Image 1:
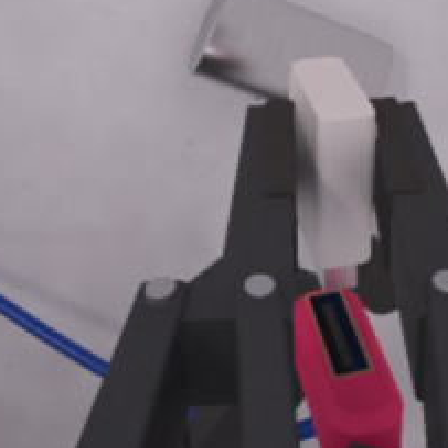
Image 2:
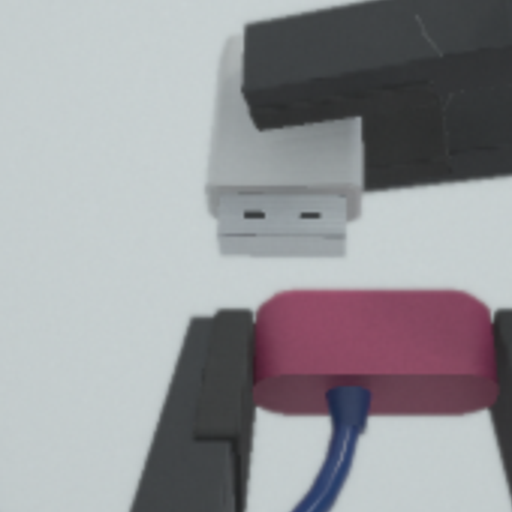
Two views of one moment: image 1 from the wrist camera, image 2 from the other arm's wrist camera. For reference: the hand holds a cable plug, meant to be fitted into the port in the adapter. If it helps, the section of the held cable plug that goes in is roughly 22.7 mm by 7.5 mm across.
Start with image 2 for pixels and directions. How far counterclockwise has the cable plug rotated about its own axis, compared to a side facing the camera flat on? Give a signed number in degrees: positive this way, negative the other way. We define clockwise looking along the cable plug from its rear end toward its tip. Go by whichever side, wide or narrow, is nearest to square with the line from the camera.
-3.1
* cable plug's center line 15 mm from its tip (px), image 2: [285, 177]

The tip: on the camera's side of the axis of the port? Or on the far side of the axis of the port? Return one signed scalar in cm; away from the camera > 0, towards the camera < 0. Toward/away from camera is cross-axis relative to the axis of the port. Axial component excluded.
0.06

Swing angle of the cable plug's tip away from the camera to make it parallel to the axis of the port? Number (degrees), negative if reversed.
0.8

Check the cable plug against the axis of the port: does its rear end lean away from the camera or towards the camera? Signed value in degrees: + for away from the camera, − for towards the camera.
0.8

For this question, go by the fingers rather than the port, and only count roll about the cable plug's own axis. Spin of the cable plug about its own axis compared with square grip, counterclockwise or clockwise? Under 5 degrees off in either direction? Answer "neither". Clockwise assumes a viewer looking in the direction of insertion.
counterclockwise

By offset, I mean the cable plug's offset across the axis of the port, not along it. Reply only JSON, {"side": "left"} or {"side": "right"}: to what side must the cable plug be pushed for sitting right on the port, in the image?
{"side": "right"}

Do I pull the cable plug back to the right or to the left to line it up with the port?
right
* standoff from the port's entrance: 1.16 cm
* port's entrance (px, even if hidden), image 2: [347, 305]
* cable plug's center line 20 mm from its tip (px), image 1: [328, 185]
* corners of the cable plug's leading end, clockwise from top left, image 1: [298, 226], [327, 221], [355, 288], [323, 293]
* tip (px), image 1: [325, 255]
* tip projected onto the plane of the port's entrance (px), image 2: [280, 306]
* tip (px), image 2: [282, 247]
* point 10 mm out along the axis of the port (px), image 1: [337, 296]
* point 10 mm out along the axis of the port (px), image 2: [346, 253]
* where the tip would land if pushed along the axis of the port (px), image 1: [325, 294]

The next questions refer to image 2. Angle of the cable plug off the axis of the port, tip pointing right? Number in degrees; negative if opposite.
-0.9
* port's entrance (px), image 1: [337, 330]
